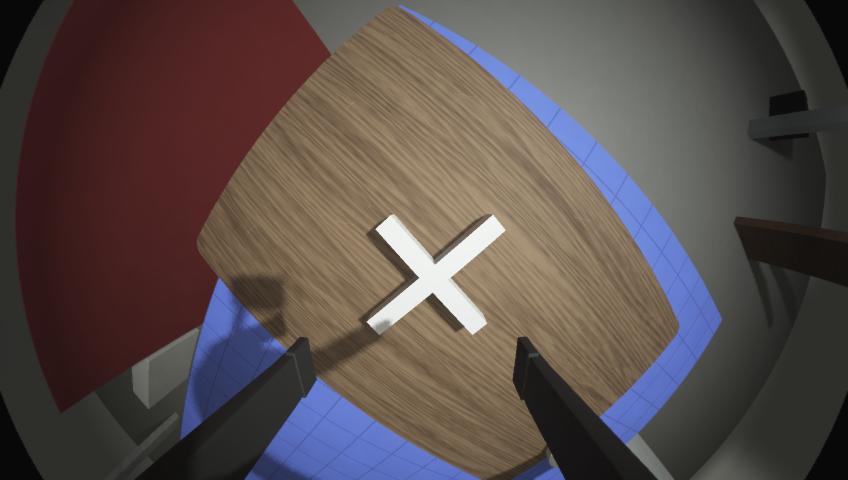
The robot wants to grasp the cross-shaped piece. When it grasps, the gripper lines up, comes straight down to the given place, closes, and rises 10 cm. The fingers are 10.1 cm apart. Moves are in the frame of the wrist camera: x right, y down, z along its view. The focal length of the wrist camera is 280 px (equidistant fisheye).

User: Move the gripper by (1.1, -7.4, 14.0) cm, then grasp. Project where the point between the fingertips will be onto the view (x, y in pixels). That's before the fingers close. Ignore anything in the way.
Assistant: (429, 225)

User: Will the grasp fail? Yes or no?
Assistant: Yes

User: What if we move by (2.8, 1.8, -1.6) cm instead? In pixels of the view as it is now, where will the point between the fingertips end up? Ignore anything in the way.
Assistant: (473, 412)

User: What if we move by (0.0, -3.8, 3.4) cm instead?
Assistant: (413, 277)
